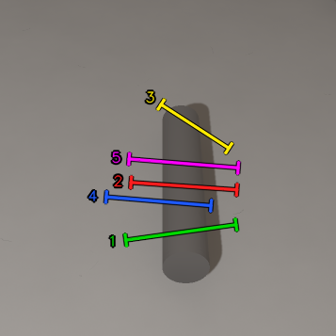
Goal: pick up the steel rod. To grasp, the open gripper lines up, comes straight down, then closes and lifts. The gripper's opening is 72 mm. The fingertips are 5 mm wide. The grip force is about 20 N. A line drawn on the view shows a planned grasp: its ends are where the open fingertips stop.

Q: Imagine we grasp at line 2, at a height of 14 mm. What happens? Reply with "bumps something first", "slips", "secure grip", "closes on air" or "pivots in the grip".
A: secure grip
